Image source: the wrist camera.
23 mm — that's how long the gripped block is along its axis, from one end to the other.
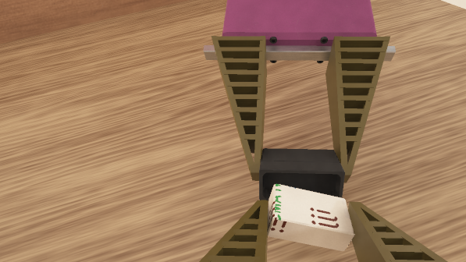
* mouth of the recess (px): x=301, y=186
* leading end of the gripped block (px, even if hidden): x=306, y=199
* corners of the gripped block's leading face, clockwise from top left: x=275, y=183, x=344, y=198, x=336, y=214, x=269, y=200
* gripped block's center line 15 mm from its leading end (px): x=309, y=221
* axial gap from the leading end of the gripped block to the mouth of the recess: 5 mm
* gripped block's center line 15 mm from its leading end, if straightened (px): x=309, y=216
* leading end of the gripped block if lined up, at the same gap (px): x=301, y=191
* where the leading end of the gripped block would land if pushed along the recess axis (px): x=305, y=194
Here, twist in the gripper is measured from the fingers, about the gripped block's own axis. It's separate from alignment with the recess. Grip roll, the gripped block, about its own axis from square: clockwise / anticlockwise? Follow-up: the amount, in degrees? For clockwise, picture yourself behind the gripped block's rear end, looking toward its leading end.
clockwise, 14.0 degrees
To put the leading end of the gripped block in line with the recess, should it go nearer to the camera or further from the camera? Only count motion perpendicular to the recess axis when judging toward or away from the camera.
nearer
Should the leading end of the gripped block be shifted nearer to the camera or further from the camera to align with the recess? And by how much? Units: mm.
nearer, 5 mm
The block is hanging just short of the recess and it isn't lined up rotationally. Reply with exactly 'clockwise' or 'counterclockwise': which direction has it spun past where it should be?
clockwise
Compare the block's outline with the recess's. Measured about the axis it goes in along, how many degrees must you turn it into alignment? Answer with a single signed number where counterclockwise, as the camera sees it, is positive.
+14.2 degrees
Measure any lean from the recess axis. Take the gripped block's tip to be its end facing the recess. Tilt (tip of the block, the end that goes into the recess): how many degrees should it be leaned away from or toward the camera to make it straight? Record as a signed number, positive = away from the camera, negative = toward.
12.1°
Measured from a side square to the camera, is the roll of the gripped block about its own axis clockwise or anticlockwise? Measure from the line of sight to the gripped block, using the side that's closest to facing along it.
clockwise
